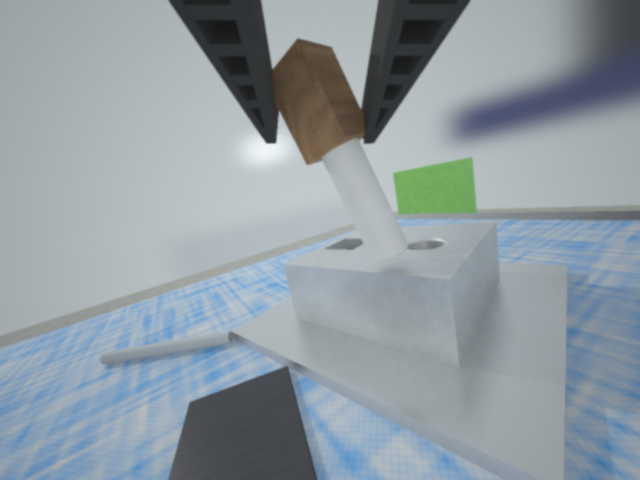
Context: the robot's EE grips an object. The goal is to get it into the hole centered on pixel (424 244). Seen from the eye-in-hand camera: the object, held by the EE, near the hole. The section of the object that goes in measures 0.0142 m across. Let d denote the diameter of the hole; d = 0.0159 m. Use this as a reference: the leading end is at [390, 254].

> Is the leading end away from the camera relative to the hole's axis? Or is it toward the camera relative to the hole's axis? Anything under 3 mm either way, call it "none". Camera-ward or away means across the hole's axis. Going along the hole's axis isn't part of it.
toward
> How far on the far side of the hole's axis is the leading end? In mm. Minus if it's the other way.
-24.0
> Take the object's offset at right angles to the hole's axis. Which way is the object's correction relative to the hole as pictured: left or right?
Right
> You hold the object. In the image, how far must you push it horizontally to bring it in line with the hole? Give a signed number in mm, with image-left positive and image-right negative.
-13.3 mm
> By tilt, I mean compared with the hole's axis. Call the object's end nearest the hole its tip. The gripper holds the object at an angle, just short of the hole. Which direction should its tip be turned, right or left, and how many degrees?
Left, 16 degrees
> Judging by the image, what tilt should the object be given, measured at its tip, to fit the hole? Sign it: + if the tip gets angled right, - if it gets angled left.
-16°
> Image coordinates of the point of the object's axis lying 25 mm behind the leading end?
[360, 192]
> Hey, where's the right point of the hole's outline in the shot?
[444, 241]
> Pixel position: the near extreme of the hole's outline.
[426, 249]
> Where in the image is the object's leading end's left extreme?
[375, 260]
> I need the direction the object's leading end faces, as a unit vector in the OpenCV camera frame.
[0.46, 0.88, 0.13]
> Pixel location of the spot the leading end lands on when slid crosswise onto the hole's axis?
[423, 233]
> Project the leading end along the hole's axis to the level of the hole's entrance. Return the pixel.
[392, 266]
